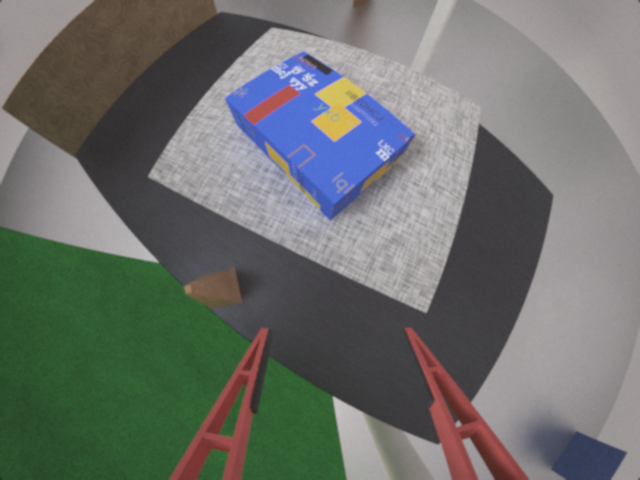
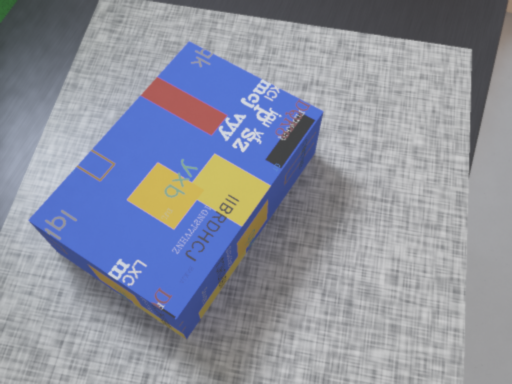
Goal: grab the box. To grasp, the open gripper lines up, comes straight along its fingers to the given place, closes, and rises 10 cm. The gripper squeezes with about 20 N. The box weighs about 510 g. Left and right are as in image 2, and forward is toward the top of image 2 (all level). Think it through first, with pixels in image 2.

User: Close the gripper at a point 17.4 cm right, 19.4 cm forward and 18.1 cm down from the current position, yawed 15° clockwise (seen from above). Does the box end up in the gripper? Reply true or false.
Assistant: Open fingertips: [149, 95] and [155, 49]
Their height above the table: 2.6 cm
Way in: clear.
Between the pads: nothing. They close 2.7 cm to the side of it.
Answer: false
